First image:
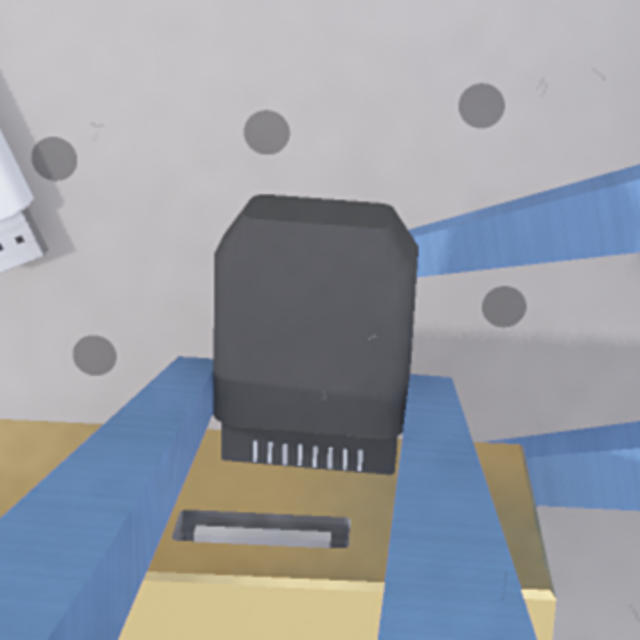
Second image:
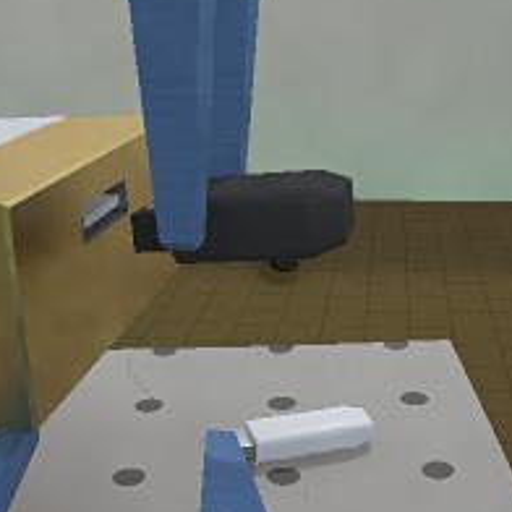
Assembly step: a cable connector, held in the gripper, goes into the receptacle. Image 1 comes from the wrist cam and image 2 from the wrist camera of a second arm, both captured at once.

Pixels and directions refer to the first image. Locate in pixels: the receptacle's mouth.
[262, 528]
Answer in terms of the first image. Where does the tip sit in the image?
[310, 454]
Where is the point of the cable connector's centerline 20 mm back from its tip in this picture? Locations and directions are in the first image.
[315, 335]
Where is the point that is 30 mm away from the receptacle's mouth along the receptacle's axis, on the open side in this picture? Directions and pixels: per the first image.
[268, 346]
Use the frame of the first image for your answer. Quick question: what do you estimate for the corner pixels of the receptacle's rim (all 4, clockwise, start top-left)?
[180, 509], [350, 517], [349, 549], [170, 540]
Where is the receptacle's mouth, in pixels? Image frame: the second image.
[106, 210]
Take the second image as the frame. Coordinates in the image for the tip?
[153, 220]
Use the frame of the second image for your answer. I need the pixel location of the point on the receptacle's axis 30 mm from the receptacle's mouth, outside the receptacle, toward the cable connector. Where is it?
[243, 211]
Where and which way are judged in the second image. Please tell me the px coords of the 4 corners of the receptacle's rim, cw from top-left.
[80, 207], [125, 178], [128, 213], [84, 247]
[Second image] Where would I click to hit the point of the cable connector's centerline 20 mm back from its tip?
[250, 214]
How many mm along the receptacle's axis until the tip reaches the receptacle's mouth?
13 mm
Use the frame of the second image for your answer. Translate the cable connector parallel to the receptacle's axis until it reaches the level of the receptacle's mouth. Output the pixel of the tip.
[94, 219]
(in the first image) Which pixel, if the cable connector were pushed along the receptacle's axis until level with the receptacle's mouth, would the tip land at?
[307, 530]
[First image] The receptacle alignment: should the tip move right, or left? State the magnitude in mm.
7 mm left
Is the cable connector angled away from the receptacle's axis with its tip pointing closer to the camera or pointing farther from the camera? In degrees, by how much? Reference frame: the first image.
4° farther
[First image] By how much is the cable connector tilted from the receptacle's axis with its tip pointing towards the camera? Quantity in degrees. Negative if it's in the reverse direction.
-4
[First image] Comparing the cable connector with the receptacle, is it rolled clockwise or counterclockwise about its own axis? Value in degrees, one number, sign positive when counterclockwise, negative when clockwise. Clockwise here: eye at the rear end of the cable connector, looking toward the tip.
-4
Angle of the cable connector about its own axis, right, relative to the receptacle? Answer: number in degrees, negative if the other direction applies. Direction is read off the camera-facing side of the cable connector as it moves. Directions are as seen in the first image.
-4
